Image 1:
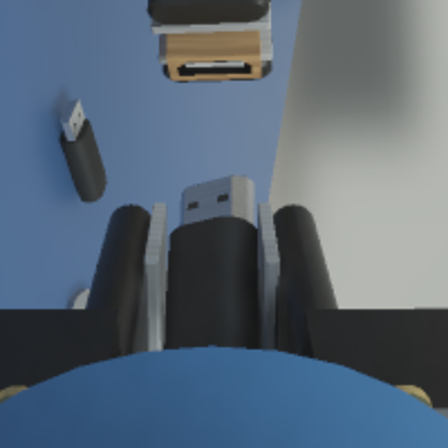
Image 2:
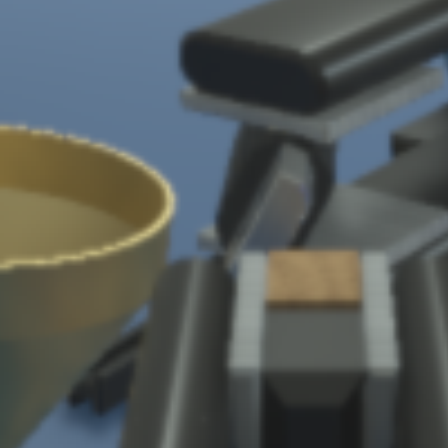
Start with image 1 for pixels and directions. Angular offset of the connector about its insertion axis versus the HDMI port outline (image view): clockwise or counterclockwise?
counterclockwise
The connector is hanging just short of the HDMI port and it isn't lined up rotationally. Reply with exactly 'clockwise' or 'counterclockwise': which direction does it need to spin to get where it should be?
clockwise
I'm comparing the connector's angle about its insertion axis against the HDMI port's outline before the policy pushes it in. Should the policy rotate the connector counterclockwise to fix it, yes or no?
No.
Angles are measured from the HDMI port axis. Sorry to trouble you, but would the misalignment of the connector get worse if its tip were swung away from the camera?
Yes
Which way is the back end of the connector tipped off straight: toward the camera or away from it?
The back end is tipped toward the camera.
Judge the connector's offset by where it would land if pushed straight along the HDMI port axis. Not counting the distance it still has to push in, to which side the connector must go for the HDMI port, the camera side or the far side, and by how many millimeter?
To the camera side, 4.6 mm.
